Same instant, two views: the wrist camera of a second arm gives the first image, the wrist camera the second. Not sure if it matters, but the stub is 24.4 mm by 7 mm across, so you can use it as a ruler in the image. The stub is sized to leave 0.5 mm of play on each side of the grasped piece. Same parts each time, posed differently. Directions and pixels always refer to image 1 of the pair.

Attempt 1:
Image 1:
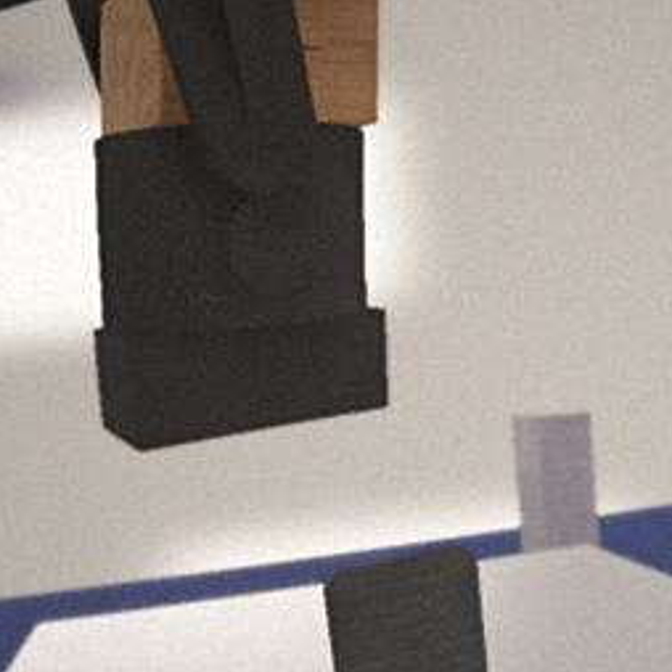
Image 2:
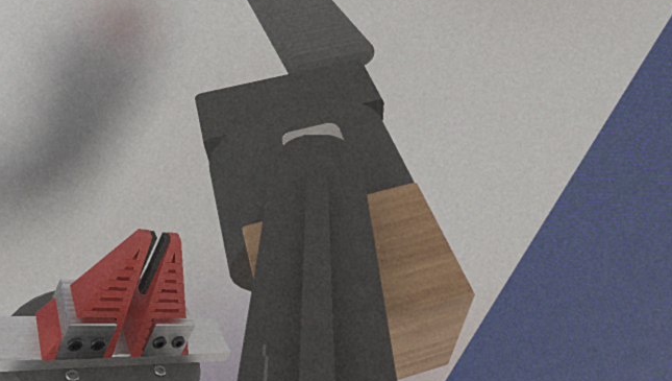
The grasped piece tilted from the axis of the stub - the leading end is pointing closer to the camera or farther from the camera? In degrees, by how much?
Farther, 10.0 degrees
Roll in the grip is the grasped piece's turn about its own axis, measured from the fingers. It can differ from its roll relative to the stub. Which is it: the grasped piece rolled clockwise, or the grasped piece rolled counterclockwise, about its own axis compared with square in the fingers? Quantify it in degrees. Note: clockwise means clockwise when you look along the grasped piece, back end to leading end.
Counterclockwise, 2.6 degrees
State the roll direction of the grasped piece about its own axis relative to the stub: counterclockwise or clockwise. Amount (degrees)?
Counterclockwise, 2.6 degrees
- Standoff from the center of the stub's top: 22 mm

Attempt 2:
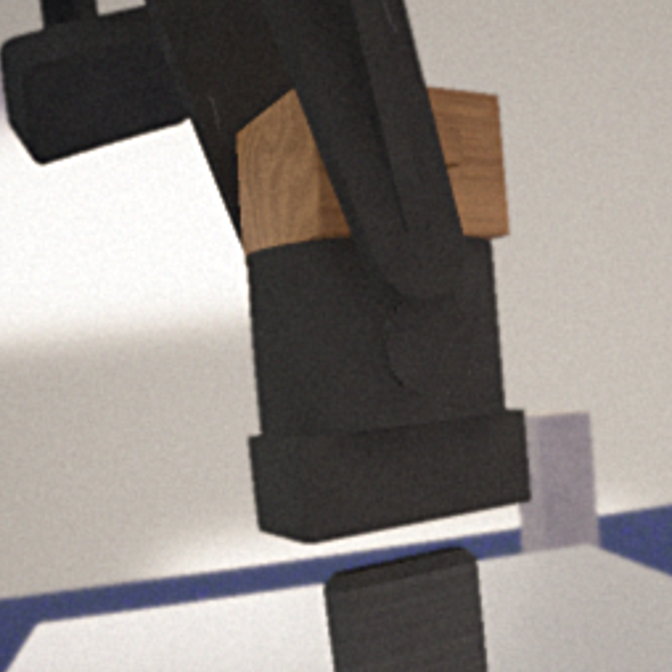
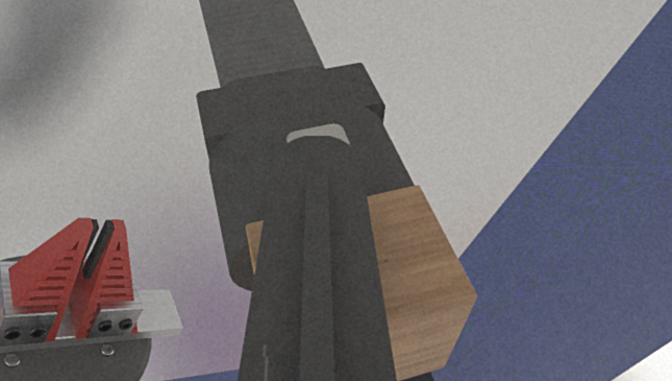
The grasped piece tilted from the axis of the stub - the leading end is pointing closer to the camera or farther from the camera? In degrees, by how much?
0.0 degrees
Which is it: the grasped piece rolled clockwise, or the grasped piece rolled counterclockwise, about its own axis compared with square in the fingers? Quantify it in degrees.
0.0 degrees
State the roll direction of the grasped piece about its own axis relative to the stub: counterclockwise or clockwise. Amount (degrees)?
0.0 degrees
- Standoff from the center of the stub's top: 6 mm

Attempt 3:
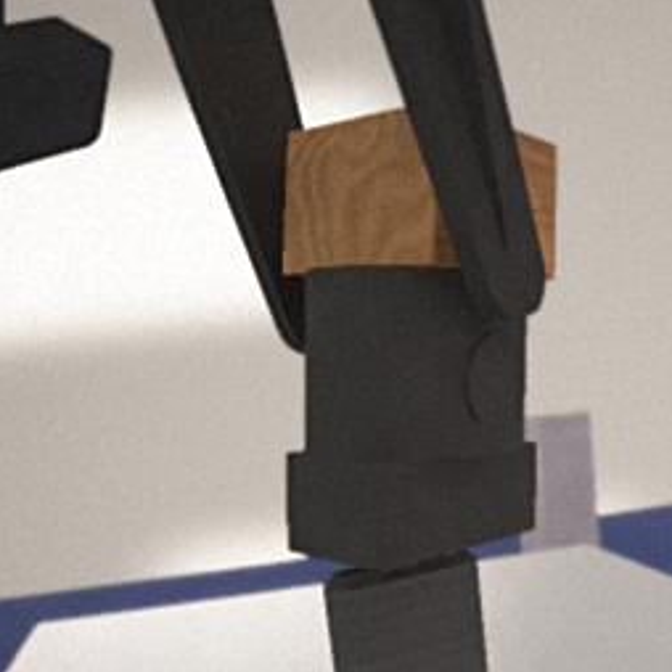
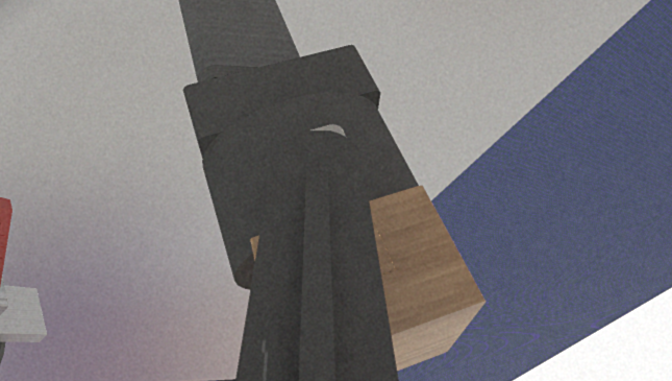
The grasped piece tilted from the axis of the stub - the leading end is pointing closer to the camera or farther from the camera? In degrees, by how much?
Farther, 1.4 degrees
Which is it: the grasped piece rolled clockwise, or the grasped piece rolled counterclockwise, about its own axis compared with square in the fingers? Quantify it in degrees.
Counterclockwise, 2.0 degrees
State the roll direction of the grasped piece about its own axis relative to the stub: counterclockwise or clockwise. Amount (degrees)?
Counterclockwise, 19.1 degrees
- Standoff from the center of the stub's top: 2 mm

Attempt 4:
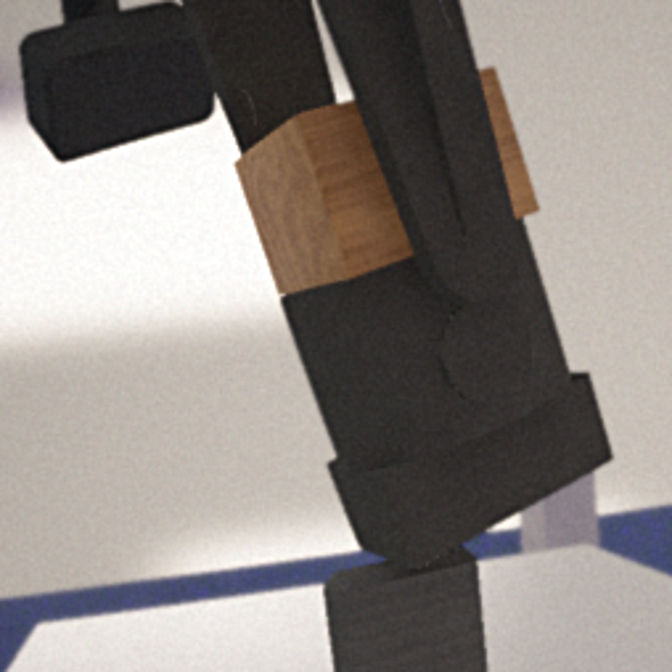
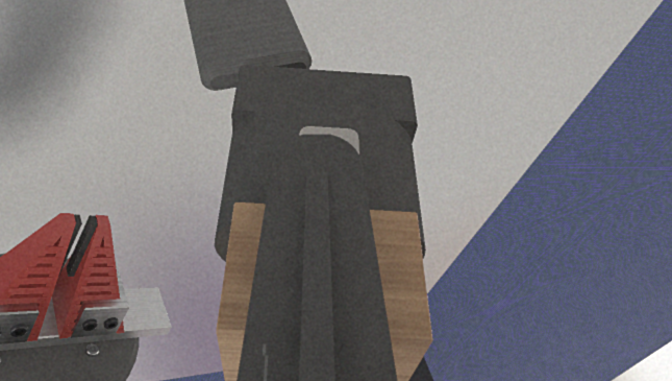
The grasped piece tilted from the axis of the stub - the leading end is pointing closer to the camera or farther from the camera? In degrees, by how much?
Farther, 10.3 degrees
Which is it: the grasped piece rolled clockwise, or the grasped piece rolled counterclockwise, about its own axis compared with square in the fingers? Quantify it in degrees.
Clockwise, 4.1 degrees
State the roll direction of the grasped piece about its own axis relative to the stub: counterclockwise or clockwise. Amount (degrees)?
Clockwise, 3.9 degrees
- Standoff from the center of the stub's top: 6 mm
